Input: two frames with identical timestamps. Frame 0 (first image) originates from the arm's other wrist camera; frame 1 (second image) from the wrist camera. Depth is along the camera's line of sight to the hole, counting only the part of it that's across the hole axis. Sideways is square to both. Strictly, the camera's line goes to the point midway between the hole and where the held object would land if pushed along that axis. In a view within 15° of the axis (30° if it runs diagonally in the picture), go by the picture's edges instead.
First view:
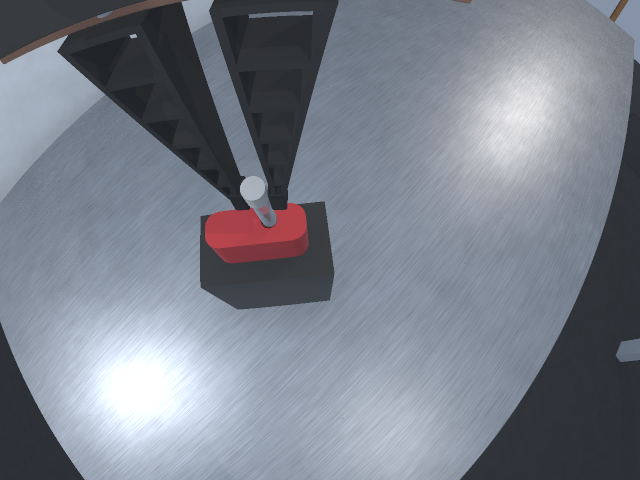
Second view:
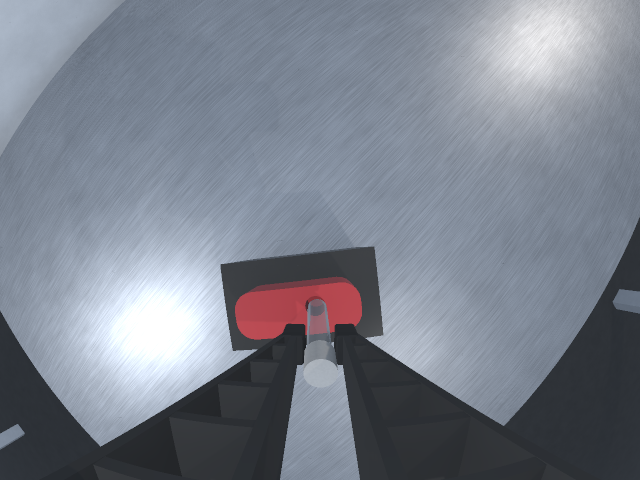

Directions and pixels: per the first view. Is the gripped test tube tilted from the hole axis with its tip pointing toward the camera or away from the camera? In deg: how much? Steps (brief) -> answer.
If it were straight, the gripped test tube would be seen about 25° from end-on
It's seen about 15° from end-on
Its back end leans 25 - 15 = 10° toward the camera, so its tip points away from the camera
Final answer: 10° away

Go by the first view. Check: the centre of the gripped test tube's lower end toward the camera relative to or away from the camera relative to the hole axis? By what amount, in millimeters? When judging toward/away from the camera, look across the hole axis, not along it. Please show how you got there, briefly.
Tip at (269, 219), hole at (268, 220)
Gap along the axis ≈ 2.1 mm
Pushed straight in, it lands at (270, 220)
Its miss has a component of 0.8 px toward the camera
Scale that way ≈ 1.37 px/mm
Offset = 0.8 / 1.37 = 0.6 mm
Final answer: 0.6 mm toward
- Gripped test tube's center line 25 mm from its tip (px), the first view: (264, 210)
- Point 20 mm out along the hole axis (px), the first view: (264, 207)
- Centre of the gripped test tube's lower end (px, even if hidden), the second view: (317, 307)
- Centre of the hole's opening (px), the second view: (315, 306)
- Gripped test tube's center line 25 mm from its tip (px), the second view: (318, 326)
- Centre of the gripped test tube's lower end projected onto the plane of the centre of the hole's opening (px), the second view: (317, 306)
